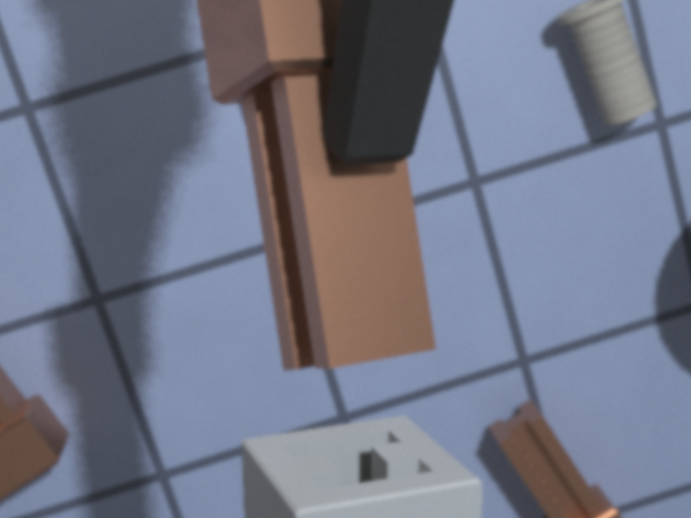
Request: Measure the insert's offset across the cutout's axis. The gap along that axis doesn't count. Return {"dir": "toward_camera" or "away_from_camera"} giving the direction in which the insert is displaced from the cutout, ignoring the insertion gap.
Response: {"dir": "away_from_camera"}
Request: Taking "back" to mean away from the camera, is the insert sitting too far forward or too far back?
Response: too far back
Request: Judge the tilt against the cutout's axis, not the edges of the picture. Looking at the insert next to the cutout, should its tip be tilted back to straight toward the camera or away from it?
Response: Its tip should be tilted back away from the camera.
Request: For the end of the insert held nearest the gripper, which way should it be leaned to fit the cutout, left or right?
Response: right
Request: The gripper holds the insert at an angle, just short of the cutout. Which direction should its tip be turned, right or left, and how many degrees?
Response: Left, 8 degrees
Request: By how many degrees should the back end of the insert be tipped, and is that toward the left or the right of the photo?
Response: 8°, toward the right.
